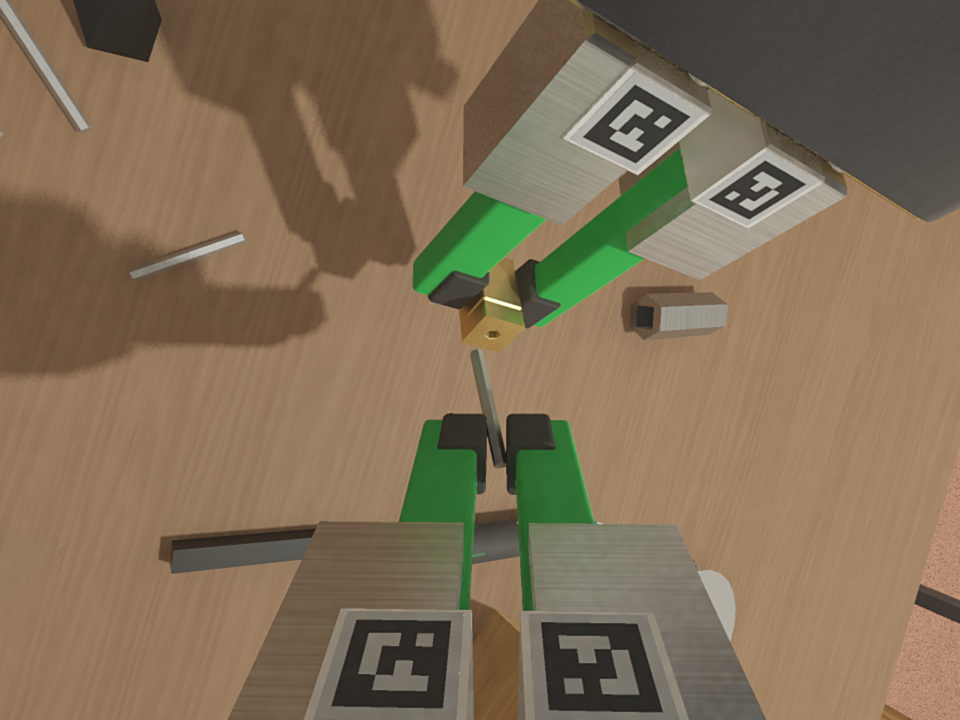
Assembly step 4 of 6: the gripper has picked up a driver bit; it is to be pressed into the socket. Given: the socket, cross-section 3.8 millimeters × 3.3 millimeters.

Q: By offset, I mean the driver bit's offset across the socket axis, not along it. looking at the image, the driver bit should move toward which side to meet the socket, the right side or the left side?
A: the right side

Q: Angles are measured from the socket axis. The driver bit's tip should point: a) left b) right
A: b
